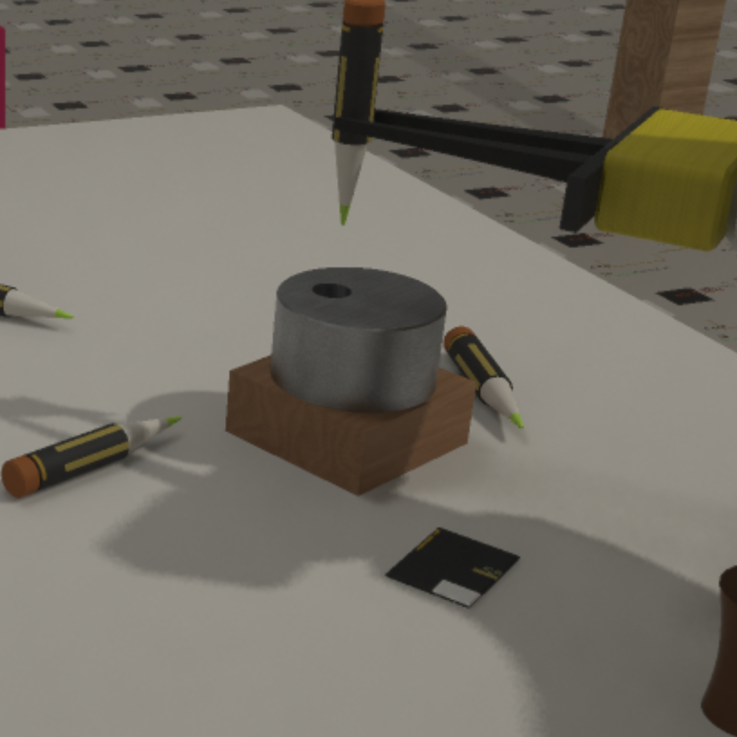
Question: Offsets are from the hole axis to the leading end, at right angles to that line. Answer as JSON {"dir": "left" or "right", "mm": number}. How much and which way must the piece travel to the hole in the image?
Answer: {"dir": "left", "mm": 1.7}
